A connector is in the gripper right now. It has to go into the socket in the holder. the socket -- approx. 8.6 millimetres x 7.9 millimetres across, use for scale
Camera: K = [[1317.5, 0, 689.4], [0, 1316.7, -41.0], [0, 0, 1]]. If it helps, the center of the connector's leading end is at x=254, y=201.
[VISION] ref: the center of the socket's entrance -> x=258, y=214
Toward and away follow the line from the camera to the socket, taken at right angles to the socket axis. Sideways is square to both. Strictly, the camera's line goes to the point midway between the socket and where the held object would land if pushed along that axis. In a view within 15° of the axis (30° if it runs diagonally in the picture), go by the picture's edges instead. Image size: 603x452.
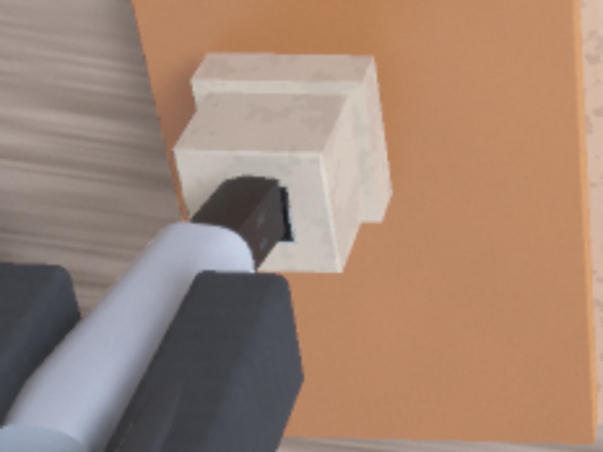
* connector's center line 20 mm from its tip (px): x=173, y=303
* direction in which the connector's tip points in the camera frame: [0.15, -0.40, 0.90]
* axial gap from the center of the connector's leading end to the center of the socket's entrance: 2 mm
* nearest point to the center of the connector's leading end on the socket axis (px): x=253, y=224
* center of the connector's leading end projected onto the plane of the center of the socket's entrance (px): x=259, y=192
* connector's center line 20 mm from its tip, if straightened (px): x=197, y=316
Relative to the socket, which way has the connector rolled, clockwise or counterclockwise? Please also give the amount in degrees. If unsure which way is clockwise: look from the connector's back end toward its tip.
1° clockwise
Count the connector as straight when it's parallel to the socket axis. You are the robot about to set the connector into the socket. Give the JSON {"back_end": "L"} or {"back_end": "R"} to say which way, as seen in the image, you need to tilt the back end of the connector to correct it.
{"back_end": "R"}
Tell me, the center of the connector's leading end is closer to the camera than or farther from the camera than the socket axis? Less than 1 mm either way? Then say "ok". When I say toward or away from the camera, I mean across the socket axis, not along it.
closer
